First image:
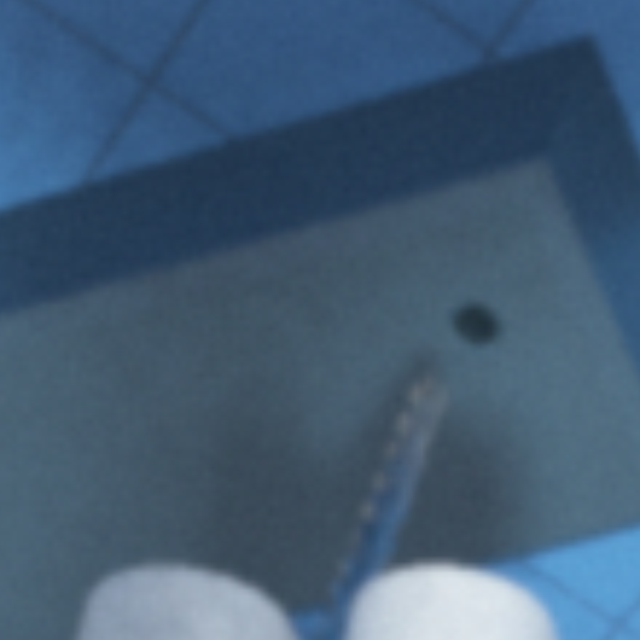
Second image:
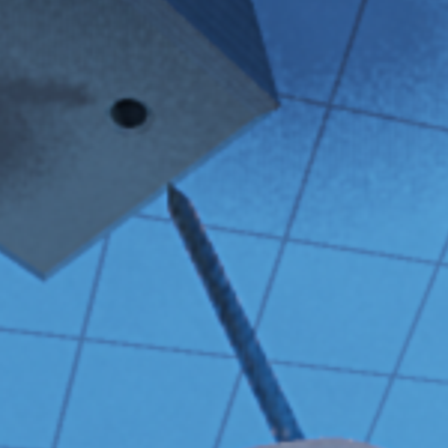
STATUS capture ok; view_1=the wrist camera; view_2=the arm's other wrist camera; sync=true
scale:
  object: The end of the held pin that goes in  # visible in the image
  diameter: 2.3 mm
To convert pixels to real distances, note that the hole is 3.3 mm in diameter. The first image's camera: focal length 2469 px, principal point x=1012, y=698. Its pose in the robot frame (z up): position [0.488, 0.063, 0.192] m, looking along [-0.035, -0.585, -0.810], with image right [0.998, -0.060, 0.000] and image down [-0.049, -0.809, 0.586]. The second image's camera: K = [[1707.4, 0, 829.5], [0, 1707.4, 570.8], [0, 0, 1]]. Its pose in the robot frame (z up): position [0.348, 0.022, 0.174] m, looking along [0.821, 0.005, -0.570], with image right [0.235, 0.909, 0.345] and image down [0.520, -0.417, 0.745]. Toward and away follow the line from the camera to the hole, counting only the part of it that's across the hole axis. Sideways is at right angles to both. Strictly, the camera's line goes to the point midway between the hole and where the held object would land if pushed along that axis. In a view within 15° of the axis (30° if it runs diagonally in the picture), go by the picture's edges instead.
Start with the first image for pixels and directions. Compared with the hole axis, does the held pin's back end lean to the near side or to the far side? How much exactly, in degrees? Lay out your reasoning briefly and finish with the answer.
If it were straight, the held pin would be seen about 31° from end-on
It's seen about 22° from end-on
Its back end leans 31 - 22 = 9° to the near side, so its tip points to the far side
Answer: near side, 9 deg
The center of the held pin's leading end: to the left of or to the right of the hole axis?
left
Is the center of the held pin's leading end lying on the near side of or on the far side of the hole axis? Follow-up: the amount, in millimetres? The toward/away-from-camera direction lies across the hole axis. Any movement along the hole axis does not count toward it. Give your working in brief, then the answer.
The first image: tip at x=436, y=376, hole at x=474, y=329
The second image: tip at x=168, y=182, hole at x=129, y=116
Let g be the gap along the axis, d the offset away from the first image's camera, and s the offset to the right in the first image
s ≈ -1.3 mm
In the first image it looks 4.1 mm out along the axis: 0.5 g + 0.87 d + 0.01 s = 4.1
In the second image it looks 6.0 mm out along the axis: 0.58 g - 0.08 d + 0.81 s = 6.0
Solving: g = 11.9 mm, d = -2.1 mm
Answer: near side, 2.1 mm
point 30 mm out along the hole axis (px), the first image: x=392, y=544
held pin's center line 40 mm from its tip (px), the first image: x=339, y=628
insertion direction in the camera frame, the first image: [0.00, -0.59, 0.81]
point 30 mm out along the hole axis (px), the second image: x=168, y=327
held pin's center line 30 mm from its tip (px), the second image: x=274, y=406
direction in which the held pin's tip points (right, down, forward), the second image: [-0.48, -0.72, 0.50]
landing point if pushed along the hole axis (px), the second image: x=152, y=105
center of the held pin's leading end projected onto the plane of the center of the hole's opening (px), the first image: x=466, y=298
